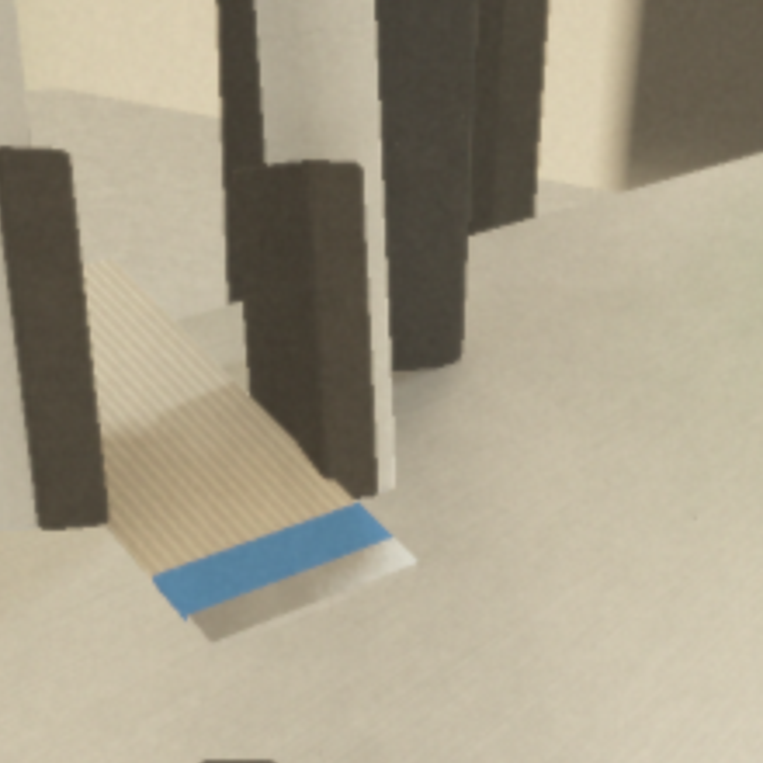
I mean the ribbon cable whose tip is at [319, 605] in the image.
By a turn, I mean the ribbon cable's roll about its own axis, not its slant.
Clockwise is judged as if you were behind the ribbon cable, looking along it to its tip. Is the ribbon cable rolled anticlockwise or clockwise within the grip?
clockwise

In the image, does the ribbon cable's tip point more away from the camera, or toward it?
toward
